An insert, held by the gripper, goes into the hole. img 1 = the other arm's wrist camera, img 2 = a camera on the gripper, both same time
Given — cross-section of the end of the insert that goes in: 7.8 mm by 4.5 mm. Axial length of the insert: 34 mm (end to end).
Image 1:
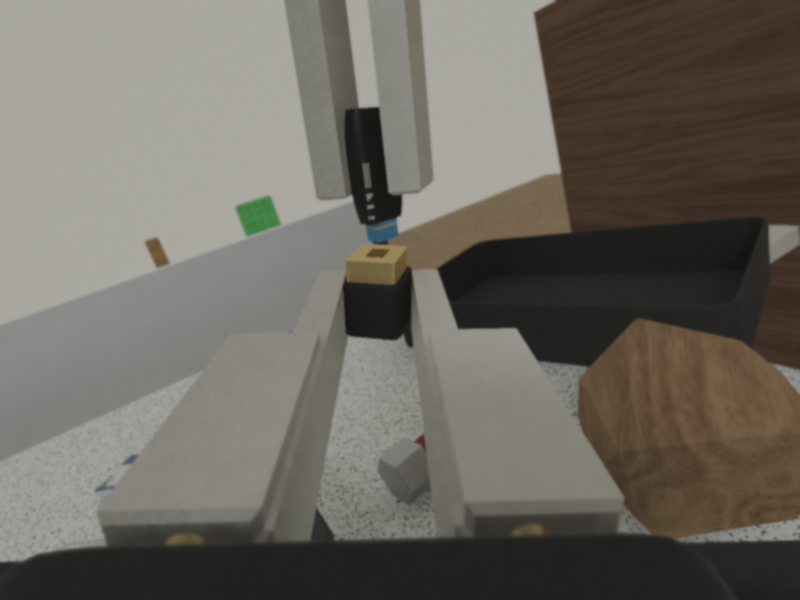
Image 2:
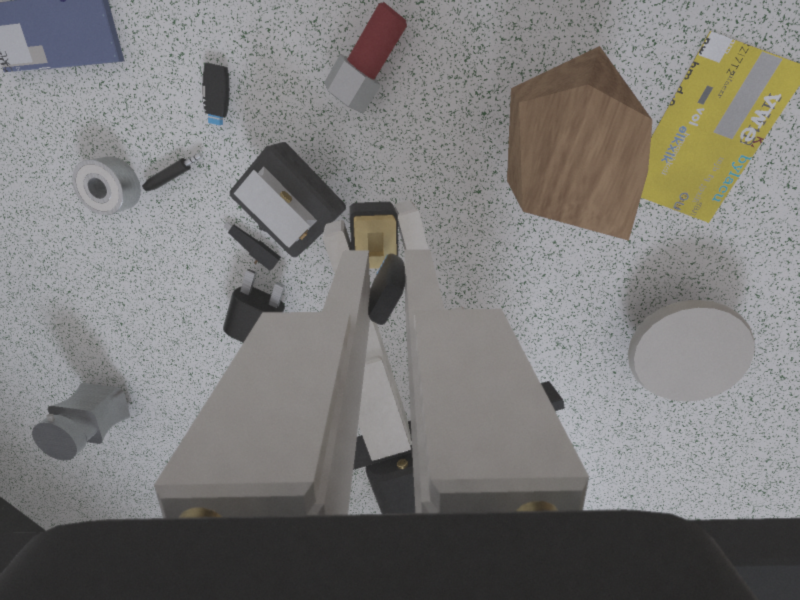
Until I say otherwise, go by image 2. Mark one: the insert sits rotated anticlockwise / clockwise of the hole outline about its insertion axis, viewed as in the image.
clockwise
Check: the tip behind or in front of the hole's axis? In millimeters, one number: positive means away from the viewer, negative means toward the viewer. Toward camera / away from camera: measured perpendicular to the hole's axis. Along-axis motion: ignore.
6.7
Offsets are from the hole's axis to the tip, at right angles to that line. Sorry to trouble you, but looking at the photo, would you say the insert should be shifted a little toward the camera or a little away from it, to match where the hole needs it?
toward
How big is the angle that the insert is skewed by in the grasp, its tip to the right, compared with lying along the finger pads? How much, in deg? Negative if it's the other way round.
0.0
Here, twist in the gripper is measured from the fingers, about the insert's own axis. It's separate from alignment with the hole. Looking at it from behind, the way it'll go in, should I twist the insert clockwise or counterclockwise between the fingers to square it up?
counterclockwise
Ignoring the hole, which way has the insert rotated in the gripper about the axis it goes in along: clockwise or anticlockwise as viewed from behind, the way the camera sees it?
clockwise
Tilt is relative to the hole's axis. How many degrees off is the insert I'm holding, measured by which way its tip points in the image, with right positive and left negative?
5.1°
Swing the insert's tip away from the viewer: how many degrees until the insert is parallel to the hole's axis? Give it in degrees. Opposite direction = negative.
-2.0
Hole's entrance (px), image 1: [377, 253]
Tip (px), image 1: [383, 238]
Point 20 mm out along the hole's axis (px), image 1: [375, 185]
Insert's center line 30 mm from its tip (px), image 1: [370, 125]
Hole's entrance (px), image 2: [375, 244]
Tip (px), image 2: [387, 266]
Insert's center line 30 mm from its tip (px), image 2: [386, 299]
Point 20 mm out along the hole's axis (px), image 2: [379, 263]
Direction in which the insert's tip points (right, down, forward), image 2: [-0.01, -0.39, 0.92]
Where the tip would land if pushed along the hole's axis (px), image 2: [386, 260]
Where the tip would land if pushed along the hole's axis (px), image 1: [384, 259]
